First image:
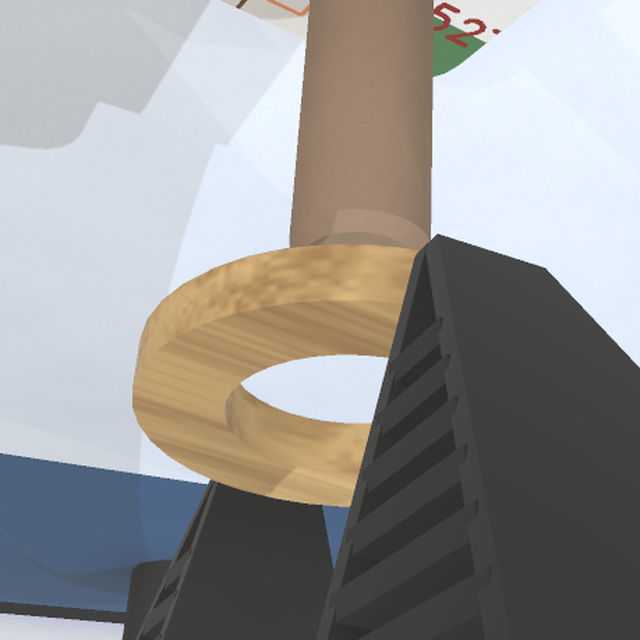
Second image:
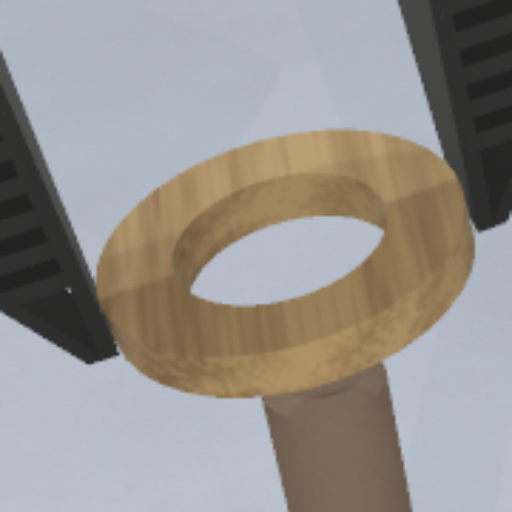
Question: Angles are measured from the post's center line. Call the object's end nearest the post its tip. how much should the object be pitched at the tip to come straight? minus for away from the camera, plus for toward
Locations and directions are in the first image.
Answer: +6°
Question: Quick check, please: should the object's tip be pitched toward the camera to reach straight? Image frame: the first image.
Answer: Yes
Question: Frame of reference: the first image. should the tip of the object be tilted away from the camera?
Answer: no
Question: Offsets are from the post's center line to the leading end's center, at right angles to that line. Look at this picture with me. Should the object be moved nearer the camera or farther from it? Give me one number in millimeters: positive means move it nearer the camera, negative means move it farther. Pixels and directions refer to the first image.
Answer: -1.0 mm
